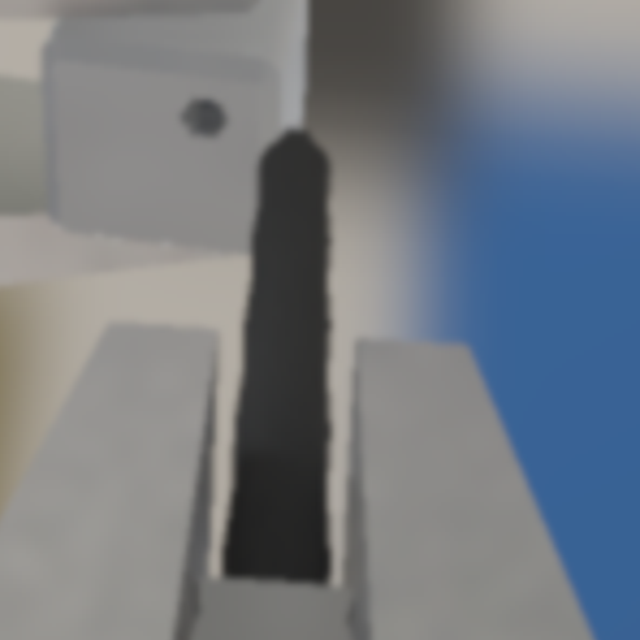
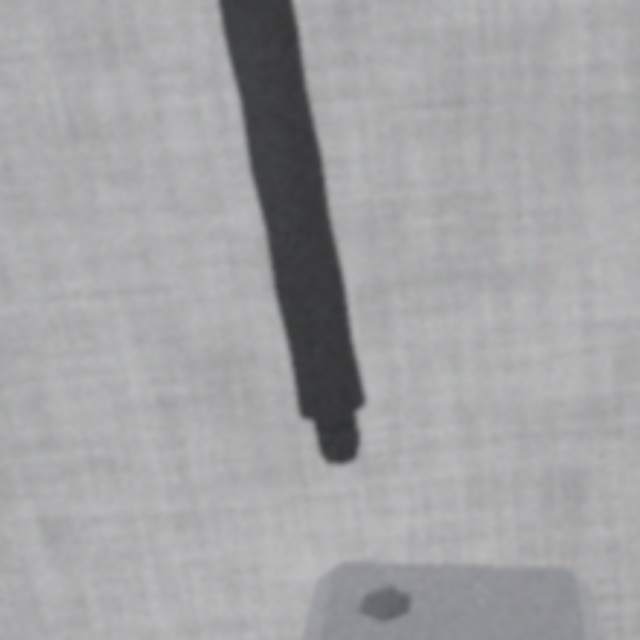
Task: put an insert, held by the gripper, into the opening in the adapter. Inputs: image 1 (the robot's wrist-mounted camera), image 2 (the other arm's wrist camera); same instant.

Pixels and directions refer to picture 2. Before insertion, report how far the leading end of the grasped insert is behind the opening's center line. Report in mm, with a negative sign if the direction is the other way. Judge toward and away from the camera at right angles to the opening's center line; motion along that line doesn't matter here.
+9.4
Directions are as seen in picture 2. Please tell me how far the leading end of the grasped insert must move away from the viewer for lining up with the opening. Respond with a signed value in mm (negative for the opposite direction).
-9.4
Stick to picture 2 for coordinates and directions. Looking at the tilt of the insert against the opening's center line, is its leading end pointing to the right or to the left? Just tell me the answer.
right
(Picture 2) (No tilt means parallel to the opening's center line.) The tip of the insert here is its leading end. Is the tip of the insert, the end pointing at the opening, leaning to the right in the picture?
Yes
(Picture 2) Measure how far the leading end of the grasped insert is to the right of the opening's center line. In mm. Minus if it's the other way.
-3.2
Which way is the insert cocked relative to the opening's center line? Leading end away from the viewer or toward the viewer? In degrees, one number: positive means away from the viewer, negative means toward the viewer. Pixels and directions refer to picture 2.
-7
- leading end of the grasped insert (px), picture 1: (296, 141)
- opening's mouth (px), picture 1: (204, 118)
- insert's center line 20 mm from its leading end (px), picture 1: (289, 283)
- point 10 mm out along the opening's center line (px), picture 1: (181, 192)
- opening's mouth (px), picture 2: (385, 601)
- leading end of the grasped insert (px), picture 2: (342, 459)
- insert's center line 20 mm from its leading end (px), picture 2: (297, 221)
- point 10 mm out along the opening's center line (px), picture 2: (385, 486)
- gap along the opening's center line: 7.2 mm
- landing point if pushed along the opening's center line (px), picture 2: (344, 534)
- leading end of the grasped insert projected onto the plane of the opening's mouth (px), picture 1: (306, 89)
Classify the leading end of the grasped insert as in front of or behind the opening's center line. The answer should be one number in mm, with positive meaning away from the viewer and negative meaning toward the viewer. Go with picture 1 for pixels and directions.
-5.8
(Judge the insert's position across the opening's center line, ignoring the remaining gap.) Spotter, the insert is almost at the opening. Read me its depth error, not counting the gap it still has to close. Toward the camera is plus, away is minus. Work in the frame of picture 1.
+5.8 mm
